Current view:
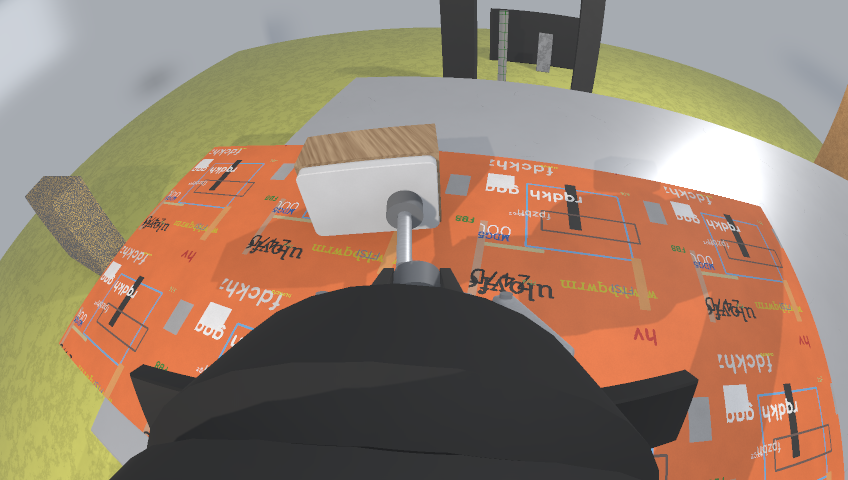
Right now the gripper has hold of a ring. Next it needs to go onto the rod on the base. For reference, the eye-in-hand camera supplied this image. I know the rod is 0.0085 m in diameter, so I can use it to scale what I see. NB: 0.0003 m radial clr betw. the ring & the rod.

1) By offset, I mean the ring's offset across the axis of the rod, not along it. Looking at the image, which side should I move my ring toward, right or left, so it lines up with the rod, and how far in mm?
Left, 6.3 mm

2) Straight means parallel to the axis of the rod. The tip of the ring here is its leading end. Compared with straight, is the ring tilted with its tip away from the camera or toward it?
It's tilted with its tip toward the camera.

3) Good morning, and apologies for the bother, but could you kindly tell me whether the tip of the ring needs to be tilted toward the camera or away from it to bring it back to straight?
Away

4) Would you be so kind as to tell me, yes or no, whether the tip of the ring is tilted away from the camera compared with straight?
No

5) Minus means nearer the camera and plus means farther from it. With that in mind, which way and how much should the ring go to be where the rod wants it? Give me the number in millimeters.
+7.2 mm

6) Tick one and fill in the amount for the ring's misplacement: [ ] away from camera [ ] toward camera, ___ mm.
Toward camera, 7.2 mm

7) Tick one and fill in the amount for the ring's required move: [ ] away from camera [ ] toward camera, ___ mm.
Away from camera, 7.2 mm
